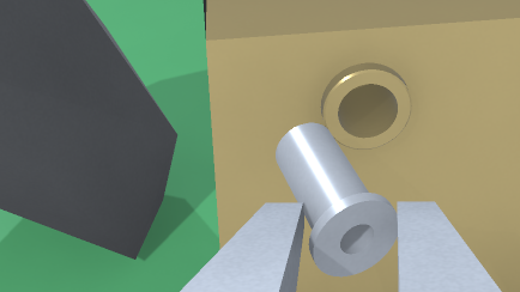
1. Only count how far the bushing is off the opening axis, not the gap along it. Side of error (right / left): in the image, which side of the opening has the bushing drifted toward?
Left
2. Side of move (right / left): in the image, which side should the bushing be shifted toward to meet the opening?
Right
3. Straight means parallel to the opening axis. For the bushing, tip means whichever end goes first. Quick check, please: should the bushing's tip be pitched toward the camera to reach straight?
No
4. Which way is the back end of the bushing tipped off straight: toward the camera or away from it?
The back end is tipped away from the camera.
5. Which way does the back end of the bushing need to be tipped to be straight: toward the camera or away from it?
The back end needs to be tipped toward the camera.
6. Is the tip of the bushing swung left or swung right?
It's swung left.
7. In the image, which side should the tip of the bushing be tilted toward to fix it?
Right
